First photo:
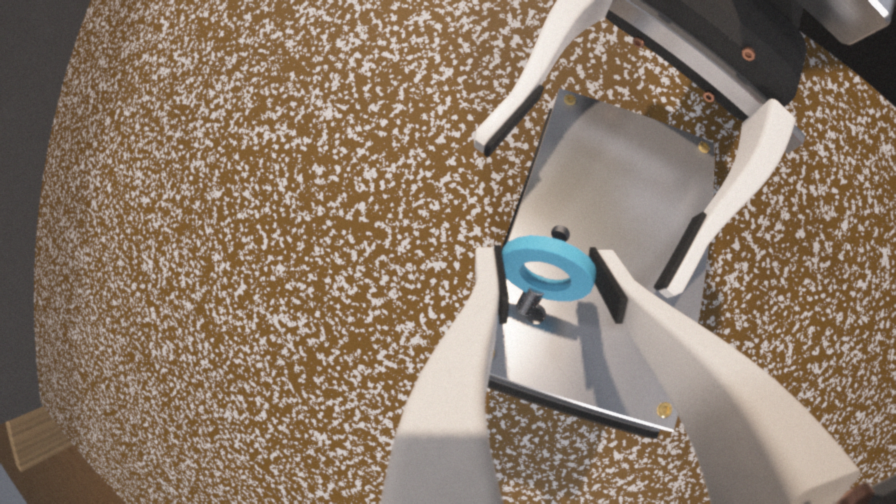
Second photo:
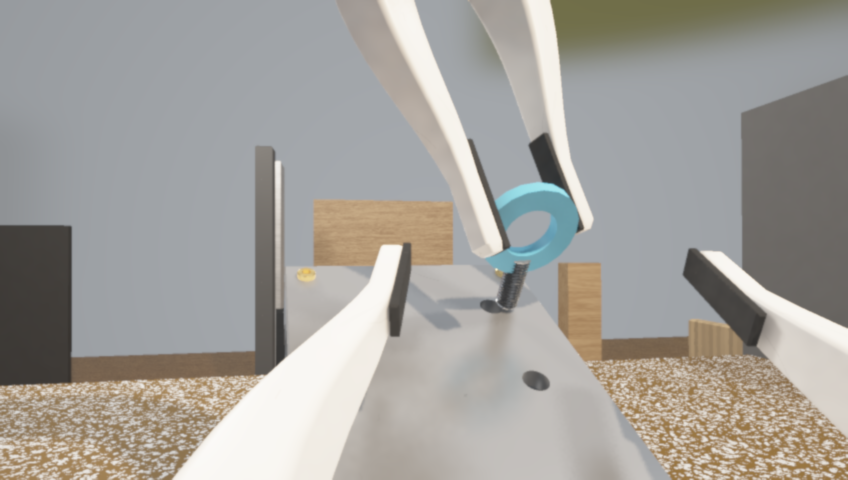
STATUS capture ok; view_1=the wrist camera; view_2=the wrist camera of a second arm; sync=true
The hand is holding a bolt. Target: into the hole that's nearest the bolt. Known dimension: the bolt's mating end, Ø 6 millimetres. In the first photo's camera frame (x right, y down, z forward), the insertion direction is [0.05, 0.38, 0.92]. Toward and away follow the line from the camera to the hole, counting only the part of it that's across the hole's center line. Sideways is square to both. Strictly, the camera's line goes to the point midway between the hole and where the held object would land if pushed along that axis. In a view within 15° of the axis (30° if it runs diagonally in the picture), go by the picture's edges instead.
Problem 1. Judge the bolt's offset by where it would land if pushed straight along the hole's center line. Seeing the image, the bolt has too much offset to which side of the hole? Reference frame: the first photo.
The left
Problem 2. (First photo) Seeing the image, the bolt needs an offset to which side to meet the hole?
The right
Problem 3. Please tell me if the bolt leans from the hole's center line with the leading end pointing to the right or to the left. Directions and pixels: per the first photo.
left
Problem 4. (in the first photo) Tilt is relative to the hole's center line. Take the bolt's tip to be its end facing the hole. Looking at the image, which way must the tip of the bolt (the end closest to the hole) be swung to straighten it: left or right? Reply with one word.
right
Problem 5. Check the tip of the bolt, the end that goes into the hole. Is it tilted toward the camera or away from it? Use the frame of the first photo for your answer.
Toward the camera
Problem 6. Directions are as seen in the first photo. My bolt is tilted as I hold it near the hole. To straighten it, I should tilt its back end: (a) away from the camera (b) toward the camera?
b
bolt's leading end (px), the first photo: [525, 306]
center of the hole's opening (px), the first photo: [535, 313]
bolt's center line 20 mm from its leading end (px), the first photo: [542, 277]
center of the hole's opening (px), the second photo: [491, 306]
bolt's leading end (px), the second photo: [506, 302]
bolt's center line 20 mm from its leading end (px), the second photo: [523, 242]
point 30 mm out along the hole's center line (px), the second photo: [517, 204]
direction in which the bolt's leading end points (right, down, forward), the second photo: [-0.12, 0.78, 0.61]
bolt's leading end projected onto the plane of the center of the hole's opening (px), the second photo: [505, 307]
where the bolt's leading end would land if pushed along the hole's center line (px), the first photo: [524, 307]
